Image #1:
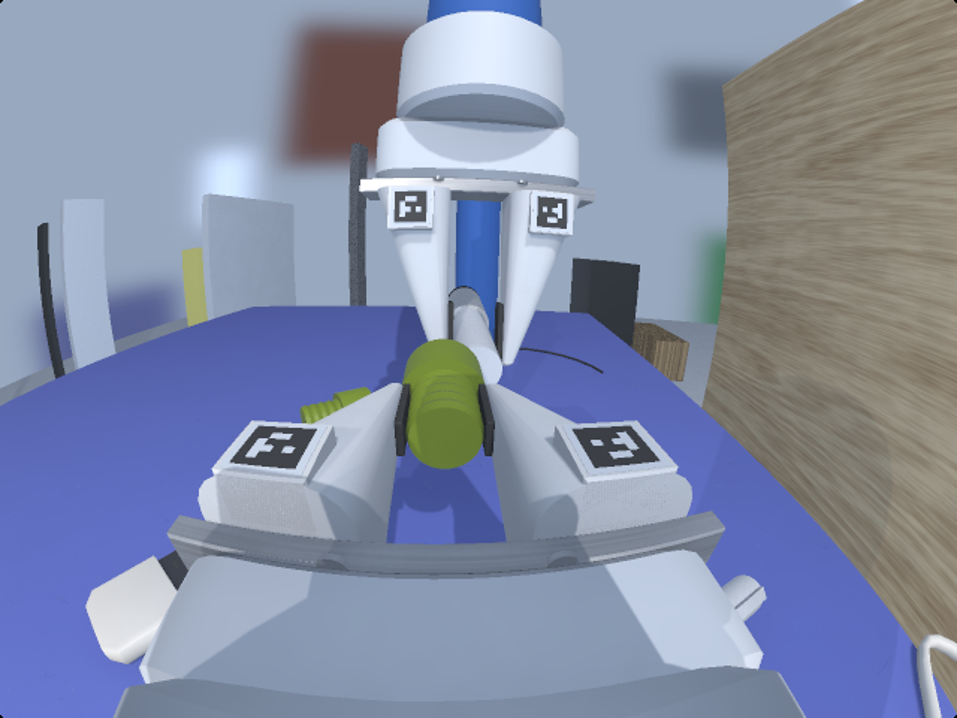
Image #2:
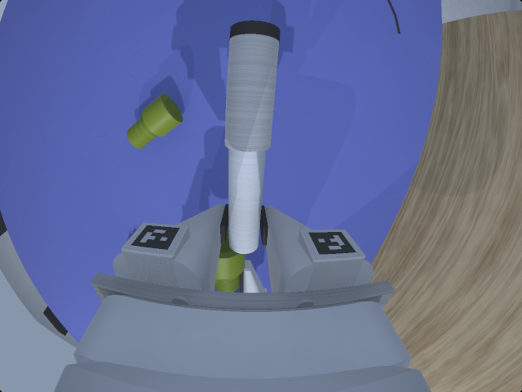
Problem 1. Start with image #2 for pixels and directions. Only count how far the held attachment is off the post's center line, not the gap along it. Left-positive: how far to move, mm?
-13.6 mm
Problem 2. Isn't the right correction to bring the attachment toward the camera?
Yes
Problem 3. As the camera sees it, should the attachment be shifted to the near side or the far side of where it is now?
the near side
